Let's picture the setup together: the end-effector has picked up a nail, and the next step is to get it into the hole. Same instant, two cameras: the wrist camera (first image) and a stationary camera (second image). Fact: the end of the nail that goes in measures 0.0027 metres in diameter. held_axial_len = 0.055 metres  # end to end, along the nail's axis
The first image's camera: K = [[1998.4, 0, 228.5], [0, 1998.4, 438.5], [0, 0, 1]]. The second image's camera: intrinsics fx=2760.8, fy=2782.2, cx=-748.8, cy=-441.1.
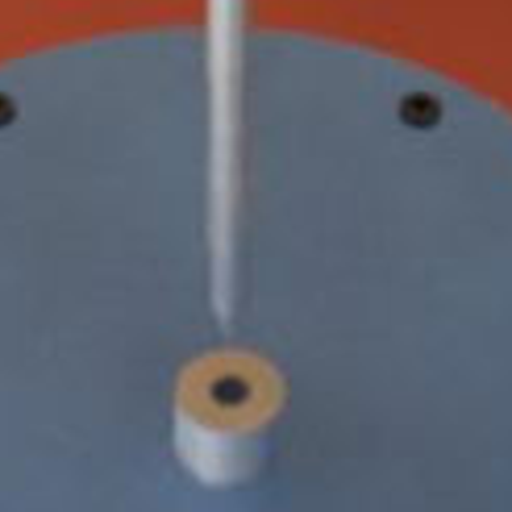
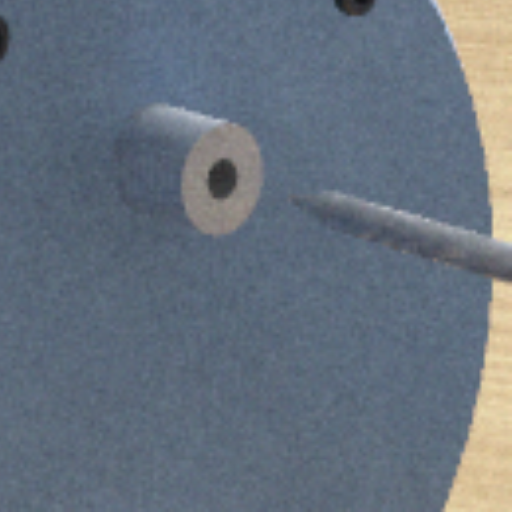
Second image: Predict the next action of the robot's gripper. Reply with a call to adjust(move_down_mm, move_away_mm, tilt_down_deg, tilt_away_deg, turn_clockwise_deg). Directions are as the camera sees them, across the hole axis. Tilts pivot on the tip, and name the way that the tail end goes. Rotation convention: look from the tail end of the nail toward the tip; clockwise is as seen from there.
adjust(0.2, 0.0, 0, 0, 0)
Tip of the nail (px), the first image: (229, 338)
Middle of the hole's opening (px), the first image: (229, 391)
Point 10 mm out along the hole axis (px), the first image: (229, 306)
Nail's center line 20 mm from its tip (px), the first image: (229, 146)
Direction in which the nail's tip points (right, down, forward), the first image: [0.00, 0.62, 0.79]
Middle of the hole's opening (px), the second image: (222, 179)
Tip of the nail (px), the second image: (290, 197)
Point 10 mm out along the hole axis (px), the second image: (327, 211)
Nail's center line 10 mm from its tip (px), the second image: (400, 231)
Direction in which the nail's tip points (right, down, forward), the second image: [-0.46, -0.03, 0.89]
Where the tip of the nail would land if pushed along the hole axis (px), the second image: (222, 177)
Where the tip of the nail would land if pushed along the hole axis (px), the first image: (229, 392)
